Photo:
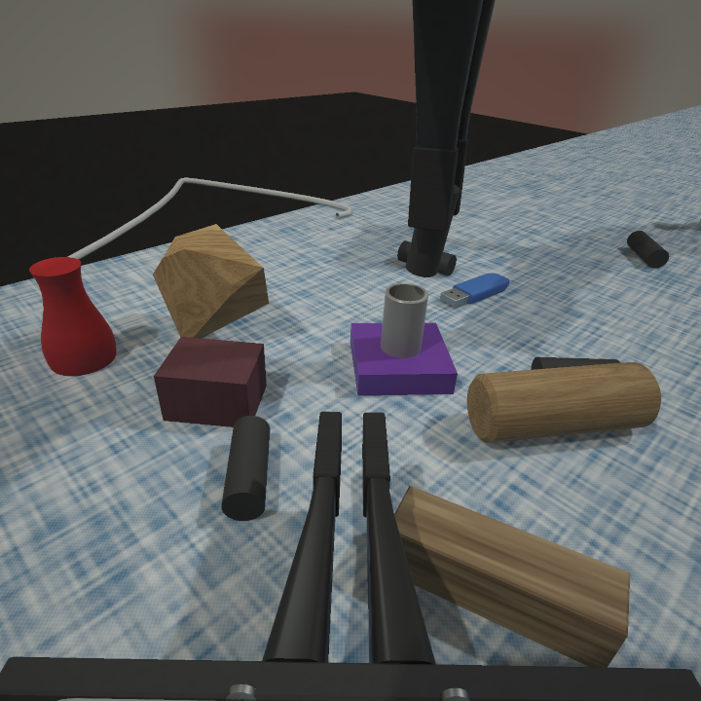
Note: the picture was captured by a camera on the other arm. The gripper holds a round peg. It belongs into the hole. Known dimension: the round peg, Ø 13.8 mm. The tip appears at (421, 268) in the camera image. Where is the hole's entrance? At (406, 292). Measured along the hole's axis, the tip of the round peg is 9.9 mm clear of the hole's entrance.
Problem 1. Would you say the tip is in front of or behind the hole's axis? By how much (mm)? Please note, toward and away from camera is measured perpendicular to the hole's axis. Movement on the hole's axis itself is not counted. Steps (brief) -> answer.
Tip at (421, 268), hole at (406, 292)
Gap along the axis ≈ 9.9 mm
Pushed straight in, it lands at (418, 289)
Its miss has a component of 3.9 px away from the viewer
Scale that way ≈ 1.04 px/mm
Offset = 3.9 / 1.04 = 3.8 mm
Answer: 3.8 mm behind
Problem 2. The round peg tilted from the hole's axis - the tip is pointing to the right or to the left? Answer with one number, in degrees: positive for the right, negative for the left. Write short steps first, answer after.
Tip at (421, 268)
10 mm back along its center line: (426, 247)
If it were straight, that would be at (424, 246)
The difference has a component of 2.6 px to the right
At about 2.43 px/mm, that's 2.6 / 2.43 = 1.1 mm
Its back end leans asin(1.1 / 10) = 6° that way, so its tip points to the left
Answer: -6
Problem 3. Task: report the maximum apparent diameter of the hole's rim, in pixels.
36
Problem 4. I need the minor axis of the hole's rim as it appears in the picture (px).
16
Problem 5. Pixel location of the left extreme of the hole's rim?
(388, 290)
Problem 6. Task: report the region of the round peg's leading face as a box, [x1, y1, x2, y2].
[405, 260, 437, 277]
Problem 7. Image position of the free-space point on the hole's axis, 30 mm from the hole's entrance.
(414, 225)
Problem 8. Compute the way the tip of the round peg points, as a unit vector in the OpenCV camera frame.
[-0.13, 0.77, 0.62]
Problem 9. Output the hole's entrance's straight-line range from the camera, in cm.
22.3 cm
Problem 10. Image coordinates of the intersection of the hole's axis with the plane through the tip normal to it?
(409, 271)
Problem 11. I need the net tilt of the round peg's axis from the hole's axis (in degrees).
8
